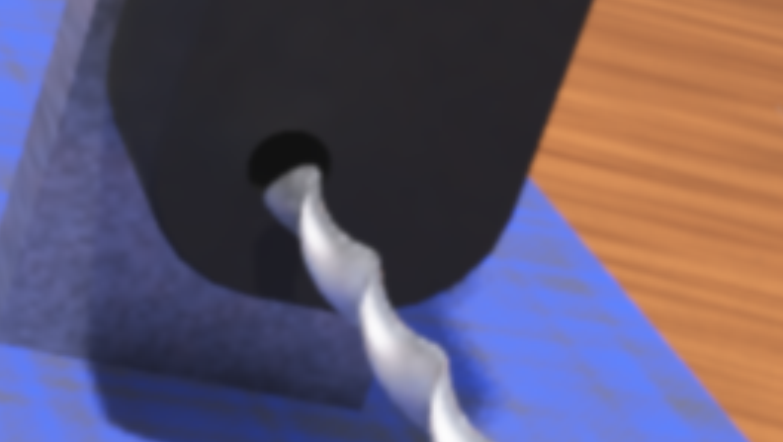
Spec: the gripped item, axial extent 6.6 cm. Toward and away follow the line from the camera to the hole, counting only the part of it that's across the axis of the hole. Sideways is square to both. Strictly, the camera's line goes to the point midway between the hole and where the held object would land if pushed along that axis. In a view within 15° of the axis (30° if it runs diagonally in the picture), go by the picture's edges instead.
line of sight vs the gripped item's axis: 38°
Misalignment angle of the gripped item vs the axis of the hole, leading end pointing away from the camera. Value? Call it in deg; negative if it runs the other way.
-7
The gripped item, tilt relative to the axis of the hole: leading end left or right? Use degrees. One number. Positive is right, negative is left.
-4
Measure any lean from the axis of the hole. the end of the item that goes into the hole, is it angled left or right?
left
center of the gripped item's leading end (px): x=290, y=185
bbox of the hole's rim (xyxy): [247, 130, 331, 203]
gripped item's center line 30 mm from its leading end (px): x=458, y=436
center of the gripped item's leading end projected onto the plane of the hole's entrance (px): x=285, y=176
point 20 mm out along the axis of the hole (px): x=362, y=307
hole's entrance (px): x=289, y=167
